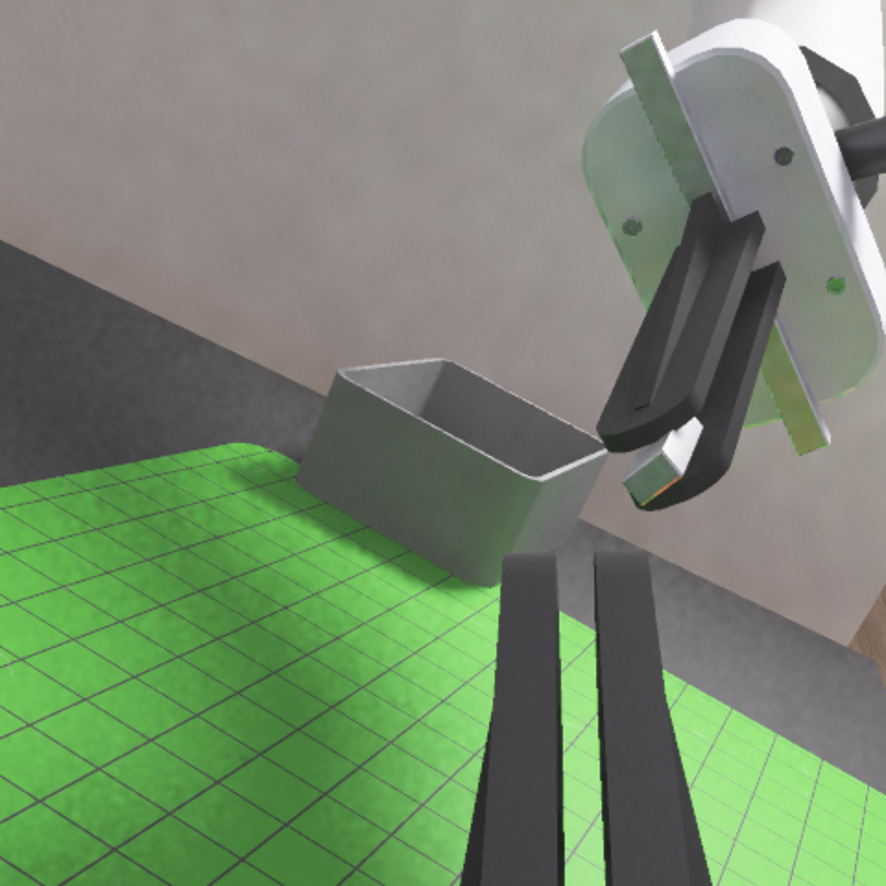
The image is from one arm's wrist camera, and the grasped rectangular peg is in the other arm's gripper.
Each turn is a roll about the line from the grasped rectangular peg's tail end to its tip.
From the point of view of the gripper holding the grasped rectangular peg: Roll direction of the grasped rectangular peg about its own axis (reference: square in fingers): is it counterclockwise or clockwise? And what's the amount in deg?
Clockwise, 15°
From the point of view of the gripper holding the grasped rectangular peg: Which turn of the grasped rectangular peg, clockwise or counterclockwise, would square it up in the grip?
Counterclockwise
